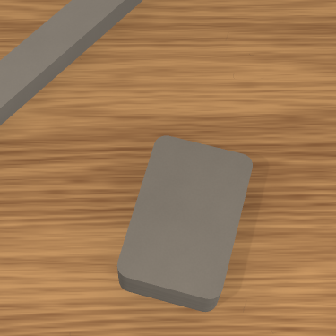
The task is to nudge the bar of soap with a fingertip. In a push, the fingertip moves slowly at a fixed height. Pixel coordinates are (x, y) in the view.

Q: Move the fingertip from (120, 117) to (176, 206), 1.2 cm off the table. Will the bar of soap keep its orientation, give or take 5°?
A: No.
